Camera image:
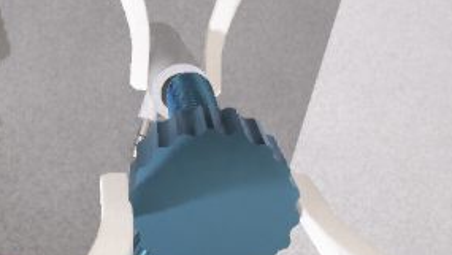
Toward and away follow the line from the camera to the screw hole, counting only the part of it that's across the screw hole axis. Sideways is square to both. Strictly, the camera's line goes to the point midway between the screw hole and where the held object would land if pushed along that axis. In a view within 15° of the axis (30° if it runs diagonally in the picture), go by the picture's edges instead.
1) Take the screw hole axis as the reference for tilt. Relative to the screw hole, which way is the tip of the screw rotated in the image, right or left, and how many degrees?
Right, 6 degrees

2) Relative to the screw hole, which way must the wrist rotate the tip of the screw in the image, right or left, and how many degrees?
Left, 6 degrees

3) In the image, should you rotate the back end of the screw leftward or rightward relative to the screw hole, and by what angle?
Rightward, 6°

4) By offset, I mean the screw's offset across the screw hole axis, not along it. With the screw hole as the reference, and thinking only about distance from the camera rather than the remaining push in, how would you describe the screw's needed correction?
Further from the camera

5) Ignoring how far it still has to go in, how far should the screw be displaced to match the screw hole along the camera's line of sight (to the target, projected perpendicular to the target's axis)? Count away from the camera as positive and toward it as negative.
+9 mm

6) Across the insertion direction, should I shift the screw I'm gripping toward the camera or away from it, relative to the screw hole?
I should shift it away from the camera.
